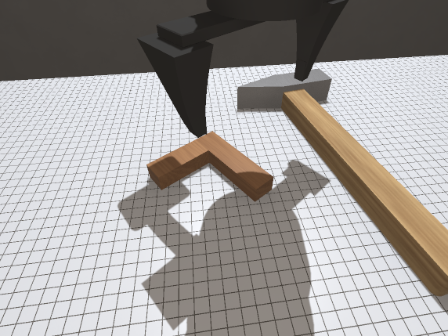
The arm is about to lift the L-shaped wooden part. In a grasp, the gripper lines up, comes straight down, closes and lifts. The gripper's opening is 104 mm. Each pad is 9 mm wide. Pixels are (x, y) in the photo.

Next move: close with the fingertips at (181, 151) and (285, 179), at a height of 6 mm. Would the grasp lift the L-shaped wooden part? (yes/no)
no
